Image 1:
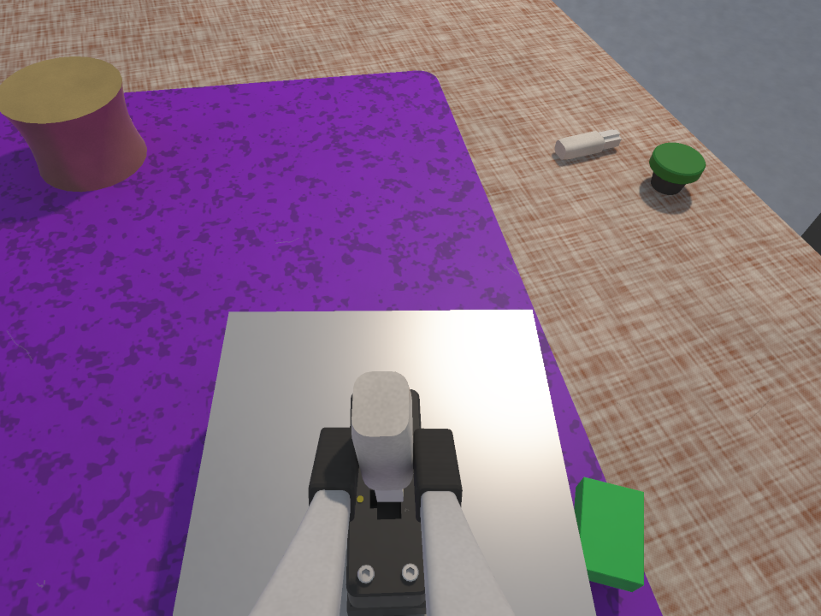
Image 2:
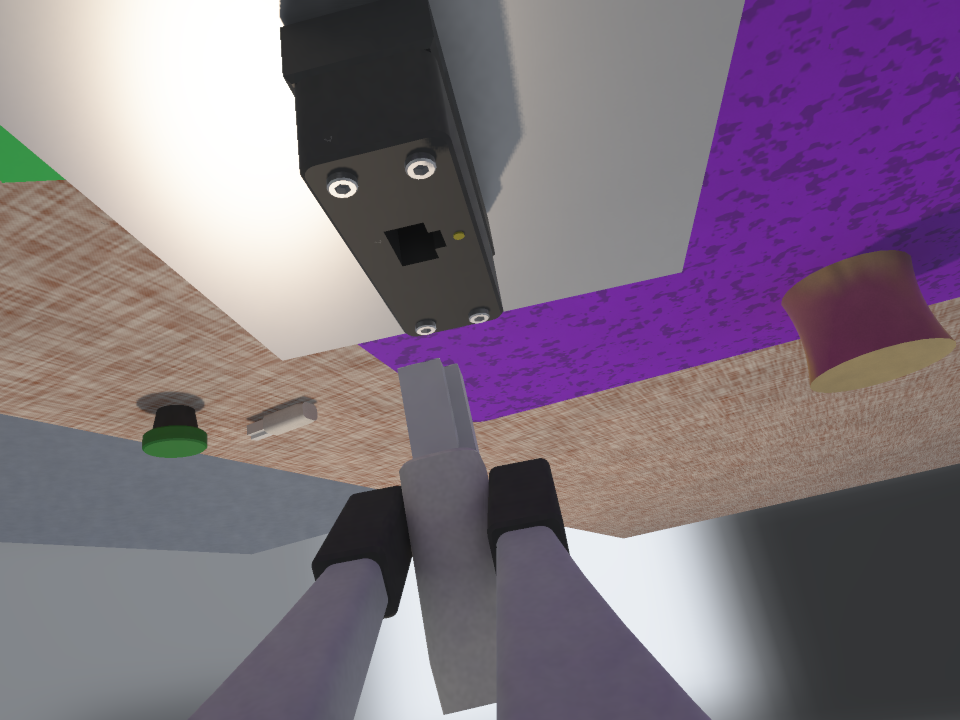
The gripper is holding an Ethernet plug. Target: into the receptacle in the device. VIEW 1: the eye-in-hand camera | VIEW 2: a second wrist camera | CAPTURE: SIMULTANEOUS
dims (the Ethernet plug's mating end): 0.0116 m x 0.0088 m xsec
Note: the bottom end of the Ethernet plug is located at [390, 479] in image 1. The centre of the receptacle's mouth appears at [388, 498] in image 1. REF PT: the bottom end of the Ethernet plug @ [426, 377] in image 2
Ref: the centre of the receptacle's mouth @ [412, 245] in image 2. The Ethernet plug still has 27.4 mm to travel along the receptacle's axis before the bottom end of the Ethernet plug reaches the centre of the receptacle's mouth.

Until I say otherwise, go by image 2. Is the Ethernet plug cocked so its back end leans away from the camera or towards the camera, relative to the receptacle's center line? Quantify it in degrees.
towards, 4 degrees

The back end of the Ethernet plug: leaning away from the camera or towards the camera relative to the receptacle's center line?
towards

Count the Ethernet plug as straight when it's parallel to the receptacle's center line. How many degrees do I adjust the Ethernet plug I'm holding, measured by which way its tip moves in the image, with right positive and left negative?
3°

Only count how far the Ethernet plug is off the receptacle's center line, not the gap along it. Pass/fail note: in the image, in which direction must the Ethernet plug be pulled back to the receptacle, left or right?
Right

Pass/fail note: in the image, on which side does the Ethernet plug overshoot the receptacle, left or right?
Left

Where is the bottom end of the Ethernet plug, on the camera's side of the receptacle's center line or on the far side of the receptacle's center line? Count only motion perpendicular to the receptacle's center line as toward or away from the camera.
camera's side

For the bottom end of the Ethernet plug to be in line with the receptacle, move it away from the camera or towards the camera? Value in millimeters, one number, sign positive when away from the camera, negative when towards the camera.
4.1
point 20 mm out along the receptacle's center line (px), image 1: [389, 474]
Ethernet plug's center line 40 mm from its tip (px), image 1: [382, 417]
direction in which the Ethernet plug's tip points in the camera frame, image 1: [0.01, 0.56, 0.83]
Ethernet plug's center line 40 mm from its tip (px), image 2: [477, 645]
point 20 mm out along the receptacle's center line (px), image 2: [426, 345]
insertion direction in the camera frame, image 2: [-0.16, -0.91, 0.39]
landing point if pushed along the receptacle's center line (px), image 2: [406, 233]
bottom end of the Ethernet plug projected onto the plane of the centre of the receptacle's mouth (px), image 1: [389, 512]
